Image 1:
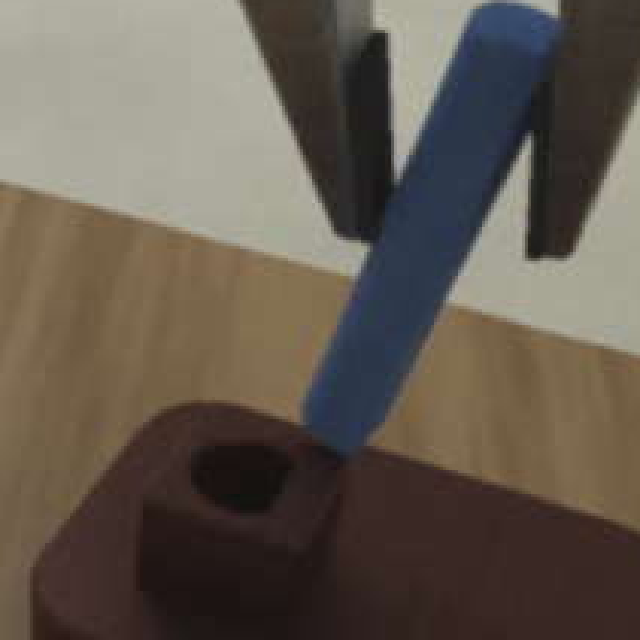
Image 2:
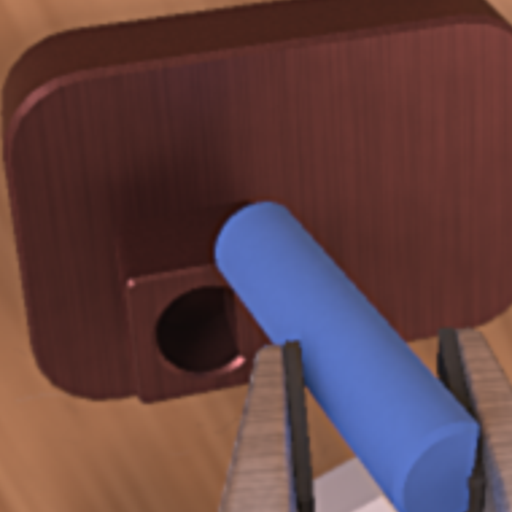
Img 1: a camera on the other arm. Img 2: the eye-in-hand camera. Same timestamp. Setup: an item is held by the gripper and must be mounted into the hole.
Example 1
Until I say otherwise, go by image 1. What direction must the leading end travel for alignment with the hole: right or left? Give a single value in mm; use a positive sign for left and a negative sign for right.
8
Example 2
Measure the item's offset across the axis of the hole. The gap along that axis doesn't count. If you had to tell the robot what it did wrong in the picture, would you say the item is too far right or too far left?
I'd say it's too far right.
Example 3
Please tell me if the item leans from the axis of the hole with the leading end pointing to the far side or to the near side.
Far side
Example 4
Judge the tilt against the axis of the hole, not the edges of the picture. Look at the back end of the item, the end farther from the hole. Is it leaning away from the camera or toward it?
Toward it
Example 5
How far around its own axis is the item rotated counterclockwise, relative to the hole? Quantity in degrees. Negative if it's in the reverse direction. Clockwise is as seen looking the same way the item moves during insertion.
-8
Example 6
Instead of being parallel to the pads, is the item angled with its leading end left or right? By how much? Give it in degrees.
Left, 21 degrees
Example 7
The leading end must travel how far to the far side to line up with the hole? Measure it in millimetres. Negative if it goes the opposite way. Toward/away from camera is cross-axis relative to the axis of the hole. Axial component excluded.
-8
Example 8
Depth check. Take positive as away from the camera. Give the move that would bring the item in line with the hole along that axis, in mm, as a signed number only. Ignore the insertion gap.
-8
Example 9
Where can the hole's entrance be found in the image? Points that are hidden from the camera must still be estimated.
(249,473)
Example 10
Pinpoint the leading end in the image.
(344,426)
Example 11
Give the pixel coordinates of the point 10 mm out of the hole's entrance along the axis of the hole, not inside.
(263,380)
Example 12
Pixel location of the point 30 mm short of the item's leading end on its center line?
(485,129)
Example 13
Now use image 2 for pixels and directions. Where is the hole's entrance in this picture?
(207,332)
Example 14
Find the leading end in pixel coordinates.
(256,241)
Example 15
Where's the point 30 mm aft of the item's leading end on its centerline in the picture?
(400,419)
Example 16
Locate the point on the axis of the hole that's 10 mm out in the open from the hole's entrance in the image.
(224,394)
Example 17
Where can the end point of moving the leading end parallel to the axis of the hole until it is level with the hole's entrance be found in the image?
(254,237)
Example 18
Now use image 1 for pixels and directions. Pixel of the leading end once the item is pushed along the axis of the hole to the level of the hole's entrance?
(343,432)
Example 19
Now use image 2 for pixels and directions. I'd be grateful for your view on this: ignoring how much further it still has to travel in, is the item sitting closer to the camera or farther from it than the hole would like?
closer
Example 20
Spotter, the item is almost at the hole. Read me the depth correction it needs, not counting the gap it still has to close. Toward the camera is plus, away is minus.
-9 mm
